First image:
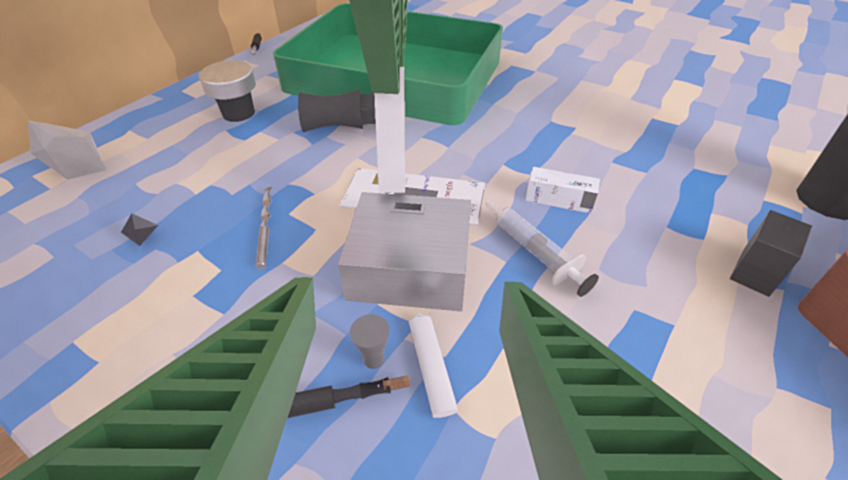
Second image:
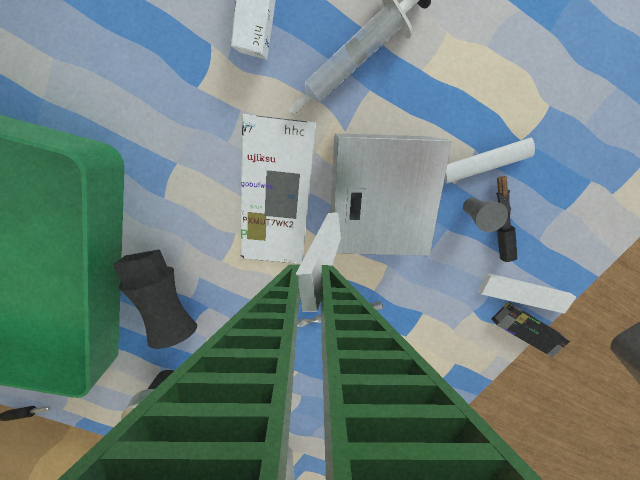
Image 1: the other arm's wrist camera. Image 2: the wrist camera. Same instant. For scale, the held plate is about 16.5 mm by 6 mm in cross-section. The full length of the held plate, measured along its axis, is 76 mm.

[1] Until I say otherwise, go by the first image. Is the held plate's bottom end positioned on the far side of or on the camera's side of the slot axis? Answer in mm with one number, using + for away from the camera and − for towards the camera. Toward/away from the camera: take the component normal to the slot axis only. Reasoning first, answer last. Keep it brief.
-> The first image: tip at [392, 190], slot at [407, 206]
The second image: tip at [334, 225], slot at [355, 206]
Let g be the gap along the axis, d the offset away from the first image's camera, and s the offset to the right in the first image
s ≈ -9.3 mm
In the first image it looks 10.5 mm out along the axis: 0.75 g + 0.66 d + 0.01 s = 10.5
In the second image it looks -16.1 mm across the axis (right is positive): -0.96 d + 0.28 s = -16.1
Solving: g = 1.8 mm, d = 14.1 mm
=> 14.1
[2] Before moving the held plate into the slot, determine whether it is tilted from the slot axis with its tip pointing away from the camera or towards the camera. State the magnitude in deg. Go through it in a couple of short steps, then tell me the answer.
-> Tip at [392, 190]
50 mm back along its center line: [390, 113]
If it were straight, that would be at [387, 121]
The difference has a component of 9.1 px away from the camera
At about 0.92 px/mm, that's 9.1 / 0.92 = 9.9 mm
Its rear end leans asin(9.9 / 50) = 11° that way, so its tip points towards the camera
=> towards, 11 deg
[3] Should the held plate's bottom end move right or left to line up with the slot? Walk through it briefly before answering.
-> Tip at [392, 190], slot at [407, 206]
Gap along the axis ≈ 1.9 mm
Pushed straight in, it lands at [392, 192]
Its miss has a component of 14.9 px left
Scale that way ≈ 1.59 px/mm
Offset = 14.9 / 1.59 = 9.4 mm
=> right
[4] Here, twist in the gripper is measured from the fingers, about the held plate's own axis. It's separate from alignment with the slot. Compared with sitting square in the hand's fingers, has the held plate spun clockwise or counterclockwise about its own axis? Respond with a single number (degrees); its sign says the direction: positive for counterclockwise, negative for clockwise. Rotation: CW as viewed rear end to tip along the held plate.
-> 9
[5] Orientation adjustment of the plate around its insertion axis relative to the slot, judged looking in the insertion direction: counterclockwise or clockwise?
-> clockwise
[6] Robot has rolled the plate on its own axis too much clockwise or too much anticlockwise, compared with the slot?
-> anticlockwise
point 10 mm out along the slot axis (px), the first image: [407, 194]
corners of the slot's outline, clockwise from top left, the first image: [395, 202], [421, 204], [420, 210], [393, 208]
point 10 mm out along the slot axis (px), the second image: [357, 211]
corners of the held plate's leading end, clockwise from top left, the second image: [328, 213], [338, 212], [341, 238], [331, 238]
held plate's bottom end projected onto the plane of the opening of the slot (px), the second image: [334, 224]
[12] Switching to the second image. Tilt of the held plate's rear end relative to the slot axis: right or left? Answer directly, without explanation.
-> left
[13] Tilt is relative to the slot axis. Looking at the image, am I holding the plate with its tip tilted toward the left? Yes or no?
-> No
